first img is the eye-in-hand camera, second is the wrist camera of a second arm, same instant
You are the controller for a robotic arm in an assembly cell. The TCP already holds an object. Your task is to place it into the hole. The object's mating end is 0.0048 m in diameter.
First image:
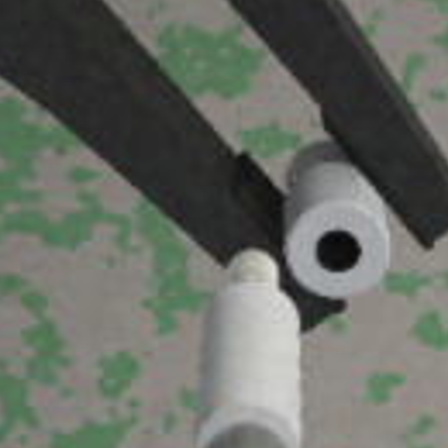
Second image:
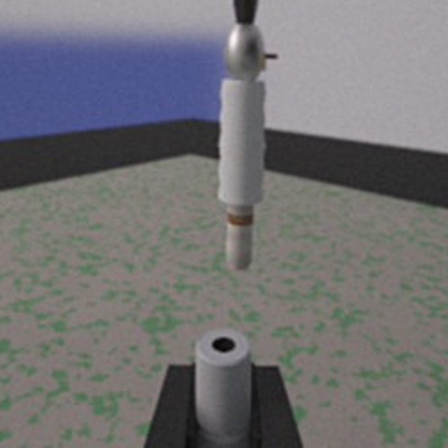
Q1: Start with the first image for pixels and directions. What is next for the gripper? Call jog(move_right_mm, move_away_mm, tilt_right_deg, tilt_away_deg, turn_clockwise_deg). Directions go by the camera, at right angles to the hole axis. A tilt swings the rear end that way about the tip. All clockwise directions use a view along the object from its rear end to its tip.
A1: jog(8.6, 6.9, 0, -2, 0)
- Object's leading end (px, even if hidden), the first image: (252, 268)
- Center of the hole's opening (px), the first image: (337, 251)
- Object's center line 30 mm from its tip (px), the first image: (247, 420)
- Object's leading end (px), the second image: (239, 266)
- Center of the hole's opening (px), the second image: (223, 344)
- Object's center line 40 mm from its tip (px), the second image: (244, 51)
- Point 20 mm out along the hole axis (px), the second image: (223, 246)
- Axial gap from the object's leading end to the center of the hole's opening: 21.2 mm
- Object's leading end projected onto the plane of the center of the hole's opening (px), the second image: (239, 382)
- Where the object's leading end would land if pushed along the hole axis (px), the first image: (254, 195)
